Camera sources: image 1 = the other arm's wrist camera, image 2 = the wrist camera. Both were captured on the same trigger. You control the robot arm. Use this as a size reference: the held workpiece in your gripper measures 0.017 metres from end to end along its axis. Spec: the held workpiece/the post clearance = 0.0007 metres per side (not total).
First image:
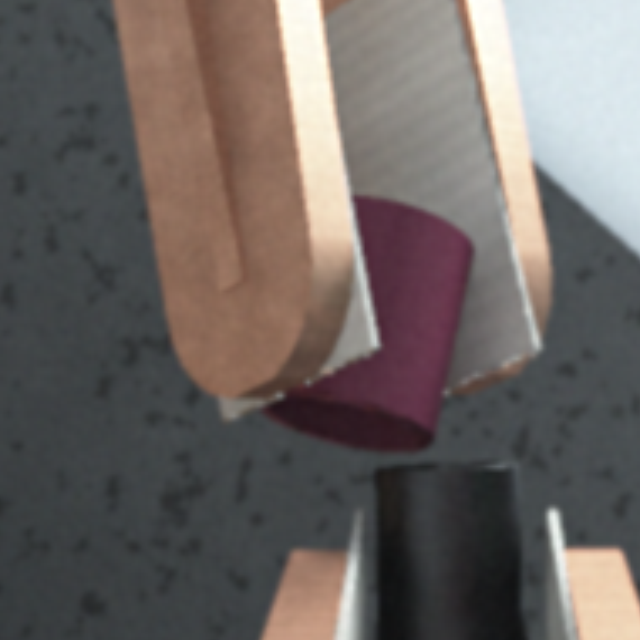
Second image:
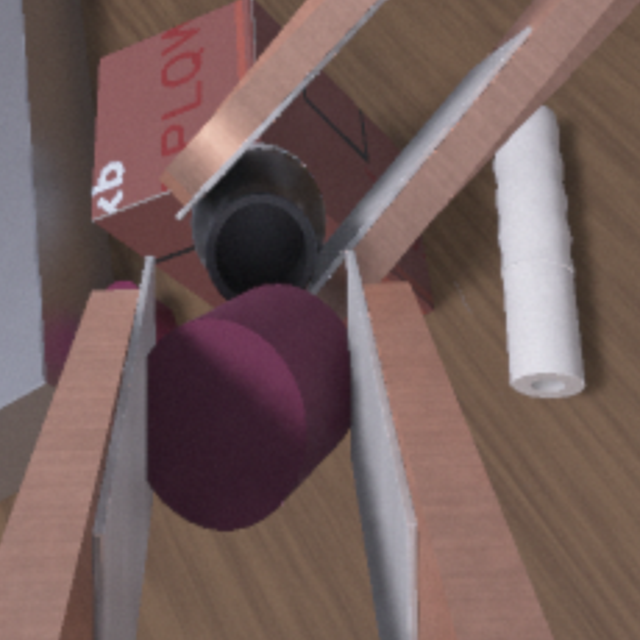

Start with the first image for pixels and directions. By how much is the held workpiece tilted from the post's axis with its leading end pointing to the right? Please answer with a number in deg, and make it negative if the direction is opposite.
-14.4

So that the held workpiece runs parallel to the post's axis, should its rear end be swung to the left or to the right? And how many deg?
Left, 14.4°

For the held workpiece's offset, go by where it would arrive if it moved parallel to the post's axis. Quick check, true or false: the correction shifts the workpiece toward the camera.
True

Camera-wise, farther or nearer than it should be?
Farther

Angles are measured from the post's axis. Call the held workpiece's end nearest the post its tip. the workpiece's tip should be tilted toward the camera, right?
no

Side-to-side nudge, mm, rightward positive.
8 mm

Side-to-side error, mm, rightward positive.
-8 mm
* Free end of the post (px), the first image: (446, 464)
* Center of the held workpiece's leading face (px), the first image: (341, 423)
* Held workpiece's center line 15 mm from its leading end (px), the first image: (384, 252)
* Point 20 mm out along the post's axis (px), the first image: (438, 204)
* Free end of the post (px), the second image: (261, 252)
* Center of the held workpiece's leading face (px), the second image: (282, 372)
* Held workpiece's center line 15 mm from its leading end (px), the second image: (223, 416)
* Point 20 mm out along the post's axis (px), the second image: (263, 285)
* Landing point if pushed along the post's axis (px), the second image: (281, 364)
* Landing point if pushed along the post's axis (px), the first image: (342, 466)

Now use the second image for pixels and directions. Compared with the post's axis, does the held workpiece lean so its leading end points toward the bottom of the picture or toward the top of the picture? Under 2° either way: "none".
none
